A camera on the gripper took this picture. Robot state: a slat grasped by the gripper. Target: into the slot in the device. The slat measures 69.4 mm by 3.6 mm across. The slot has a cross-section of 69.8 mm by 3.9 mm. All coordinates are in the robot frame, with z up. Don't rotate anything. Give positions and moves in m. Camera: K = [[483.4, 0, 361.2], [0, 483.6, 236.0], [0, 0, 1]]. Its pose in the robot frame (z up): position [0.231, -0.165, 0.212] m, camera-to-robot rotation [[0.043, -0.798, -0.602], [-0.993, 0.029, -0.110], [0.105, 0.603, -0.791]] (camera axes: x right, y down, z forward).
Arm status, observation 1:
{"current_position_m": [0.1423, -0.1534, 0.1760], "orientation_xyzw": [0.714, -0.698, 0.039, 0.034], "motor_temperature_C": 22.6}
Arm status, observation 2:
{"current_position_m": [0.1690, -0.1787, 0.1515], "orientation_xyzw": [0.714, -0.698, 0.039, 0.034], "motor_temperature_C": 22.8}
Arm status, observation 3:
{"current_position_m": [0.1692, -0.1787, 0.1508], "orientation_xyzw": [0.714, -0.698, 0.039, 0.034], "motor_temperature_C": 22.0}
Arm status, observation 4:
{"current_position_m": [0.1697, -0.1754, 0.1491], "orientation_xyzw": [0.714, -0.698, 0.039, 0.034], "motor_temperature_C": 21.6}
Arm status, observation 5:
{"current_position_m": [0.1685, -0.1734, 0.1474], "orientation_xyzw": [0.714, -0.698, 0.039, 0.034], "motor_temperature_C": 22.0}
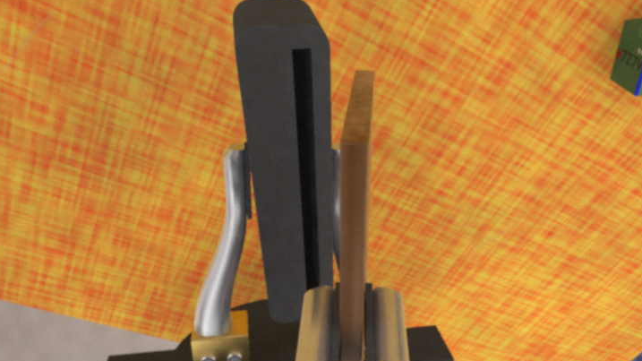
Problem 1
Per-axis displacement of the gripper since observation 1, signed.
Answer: [0.0262, -0.0200, -0.0286]
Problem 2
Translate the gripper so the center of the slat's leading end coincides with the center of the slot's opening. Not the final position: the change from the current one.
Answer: [0.0003, 0.0115, -0.0142]
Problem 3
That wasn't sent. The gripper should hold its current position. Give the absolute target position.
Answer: [0.1685, -0.1734, 0.1474]
